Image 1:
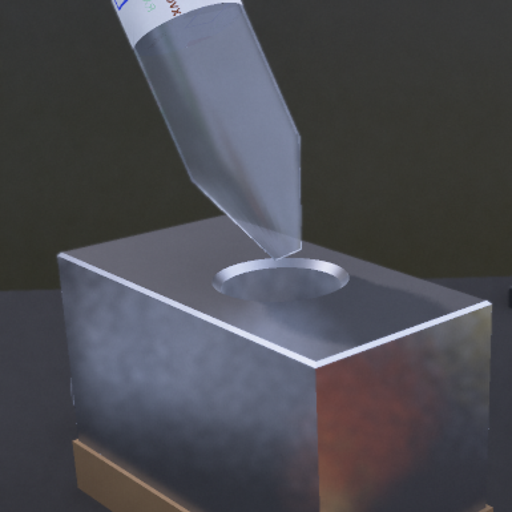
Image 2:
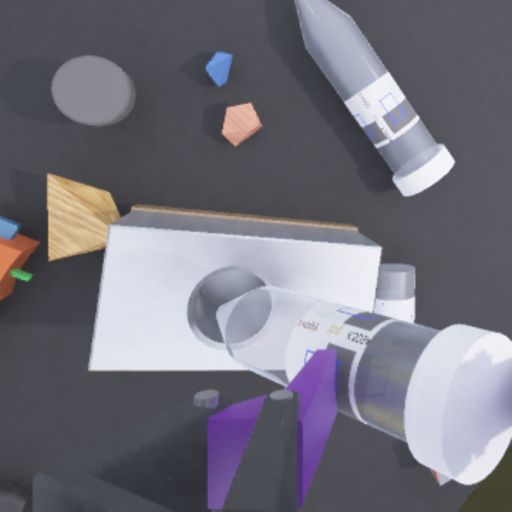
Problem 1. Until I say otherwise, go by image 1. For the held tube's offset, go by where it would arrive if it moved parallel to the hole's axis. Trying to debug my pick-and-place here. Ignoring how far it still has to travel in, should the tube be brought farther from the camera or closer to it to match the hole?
Farther

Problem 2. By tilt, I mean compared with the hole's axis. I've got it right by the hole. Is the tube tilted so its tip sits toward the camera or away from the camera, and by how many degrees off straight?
Tip toward the camera, 21°

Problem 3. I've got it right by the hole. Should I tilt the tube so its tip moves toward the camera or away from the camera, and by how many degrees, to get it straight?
Tip away from the camera, 21°

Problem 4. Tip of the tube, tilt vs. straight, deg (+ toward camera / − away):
21°

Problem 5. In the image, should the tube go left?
Yes

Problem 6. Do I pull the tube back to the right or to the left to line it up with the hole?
left

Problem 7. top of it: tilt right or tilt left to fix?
right
